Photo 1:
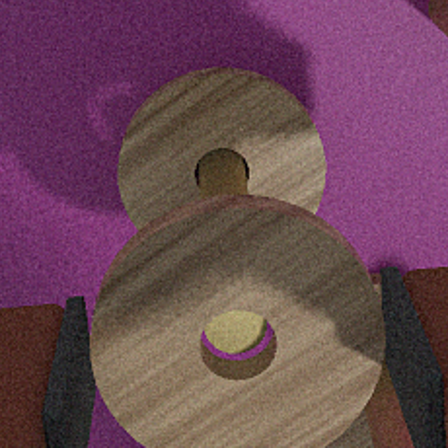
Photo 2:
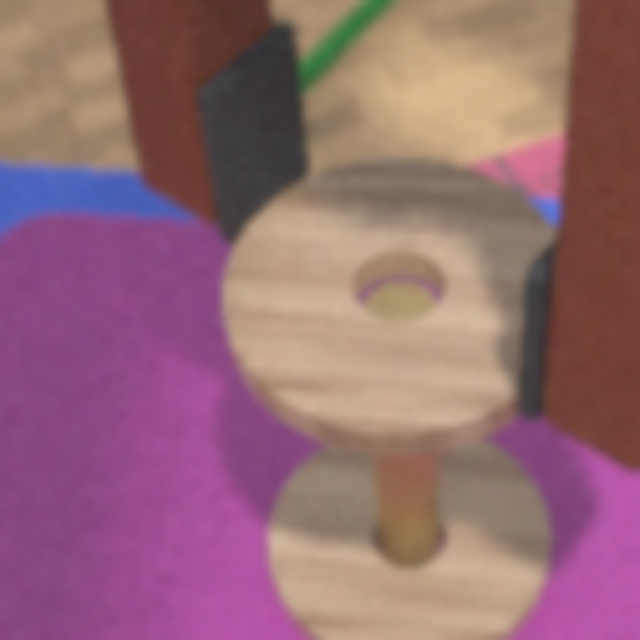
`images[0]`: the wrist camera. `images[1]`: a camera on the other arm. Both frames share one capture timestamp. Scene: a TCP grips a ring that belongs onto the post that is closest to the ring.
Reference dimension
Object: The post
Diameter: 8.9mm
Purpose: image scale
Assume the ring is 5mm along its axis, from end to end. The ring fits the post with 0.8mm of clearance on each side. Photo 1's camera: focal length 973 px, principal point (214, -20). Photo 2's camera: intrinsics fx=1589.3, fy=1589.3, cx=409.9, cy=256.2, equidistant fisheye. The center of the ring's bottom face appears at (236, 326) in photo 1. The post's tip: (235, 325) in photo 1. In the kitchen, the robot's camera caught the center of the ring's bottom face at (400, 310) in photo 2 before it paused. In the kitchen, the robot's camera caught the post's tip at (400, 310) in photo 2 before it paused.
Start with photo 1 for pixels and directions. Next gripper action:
It's lined up and straight, so slide it straight on.
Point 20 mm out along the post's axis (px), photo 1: (244, 418)
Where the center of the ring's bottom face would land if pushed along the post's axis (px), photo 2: (400, 311)
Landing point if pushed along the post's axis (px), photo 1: (236, 326)
